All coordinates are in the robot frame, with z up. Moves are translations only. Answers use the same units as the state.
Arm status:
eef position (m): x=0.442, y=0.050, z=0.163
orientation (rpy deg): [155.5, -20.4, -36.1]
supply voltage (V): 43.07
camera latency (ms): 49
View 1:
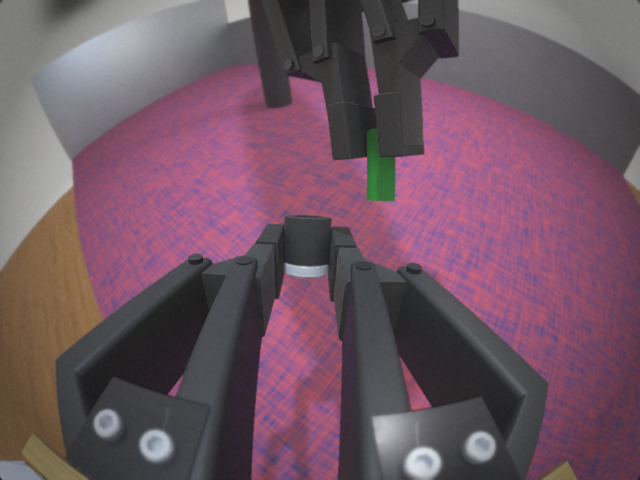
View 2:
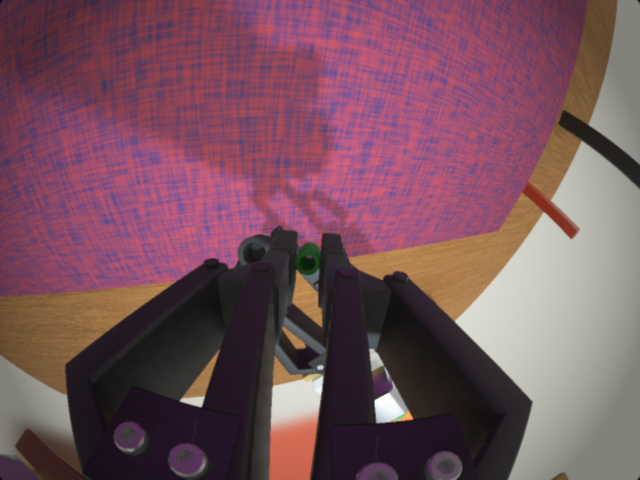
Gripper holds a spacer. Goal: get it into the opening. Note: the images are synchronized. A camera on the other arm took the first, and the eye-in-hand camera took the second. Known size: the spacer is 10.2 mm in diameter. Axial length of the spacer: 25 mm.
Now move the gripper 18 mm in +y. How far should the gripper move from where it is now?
x=0.000, y=0.018, z=0.000
